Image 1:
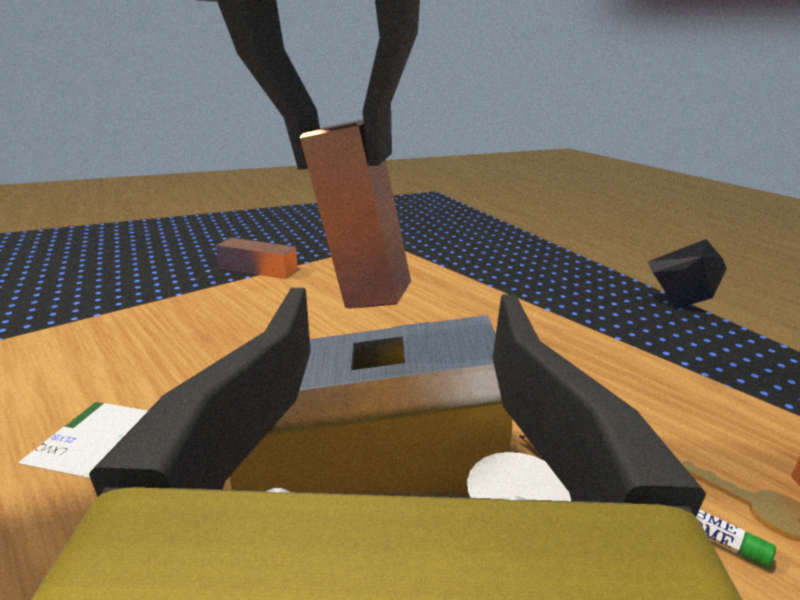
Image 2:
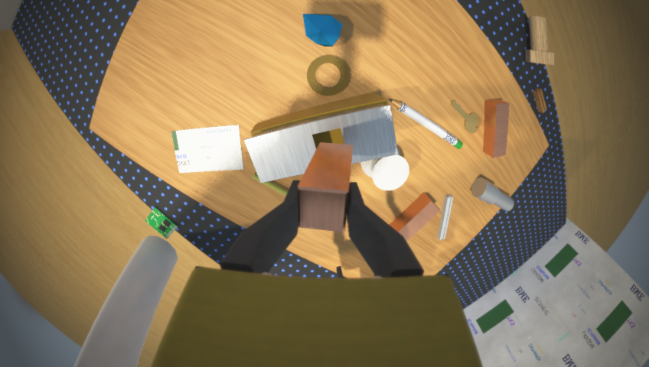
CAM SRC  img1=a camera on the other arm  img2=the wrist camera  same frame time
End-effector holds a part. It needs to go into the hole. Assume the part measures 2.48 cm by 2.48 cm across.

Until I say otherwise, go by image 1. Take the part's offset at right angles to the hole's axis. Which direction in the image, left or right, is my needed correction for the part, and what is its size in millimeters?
Left, 5.3 mm

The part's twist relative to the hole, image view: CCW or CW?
CW

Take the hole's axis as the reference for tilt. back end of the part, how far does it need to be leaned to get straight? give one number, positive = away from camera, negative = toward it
-4°

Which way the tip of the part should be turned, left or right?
It should be turned to the left.

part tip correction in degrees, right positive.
-3

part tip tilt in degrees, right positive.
3

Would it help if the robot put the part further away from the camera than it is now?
Yes

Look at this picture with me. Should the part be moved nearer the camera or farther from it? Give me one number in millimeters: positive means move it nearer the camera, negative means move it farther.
-1.9 mm

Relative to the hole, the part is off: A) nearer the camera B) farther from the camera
A
